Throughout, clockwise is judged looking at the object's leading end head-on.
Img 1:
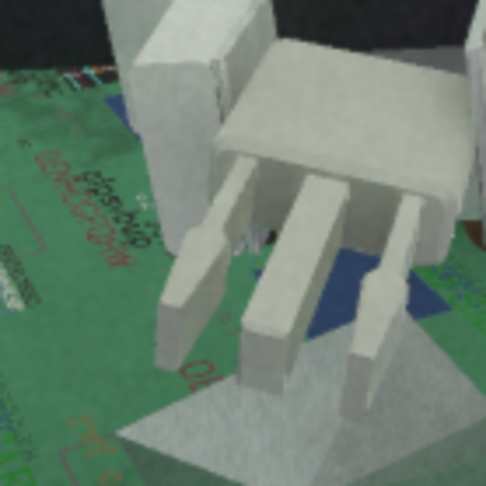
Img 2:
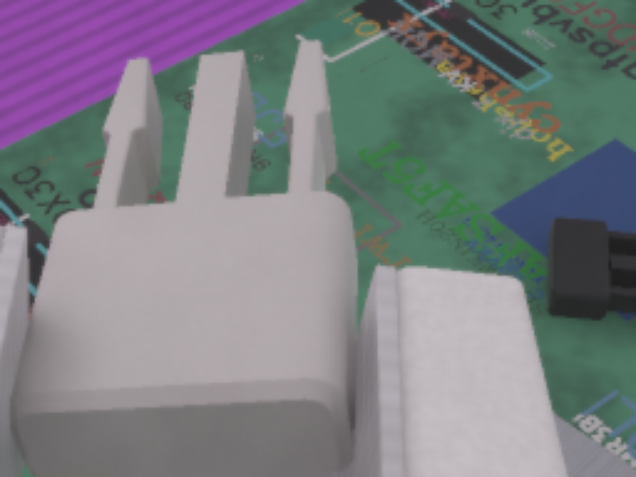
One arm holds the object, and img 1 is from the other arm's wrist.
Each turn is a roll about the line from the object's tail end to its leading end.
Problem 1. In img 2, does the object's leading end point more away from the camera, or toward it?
Away

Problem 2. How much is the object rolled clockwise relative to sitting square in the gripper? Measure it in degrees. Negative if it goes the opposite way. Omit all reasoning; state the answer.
16

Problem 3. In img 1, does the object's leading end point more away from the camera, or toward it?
Toward

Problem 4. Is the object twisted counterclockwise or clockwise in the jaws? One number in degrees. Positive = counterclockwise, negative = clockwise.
-16
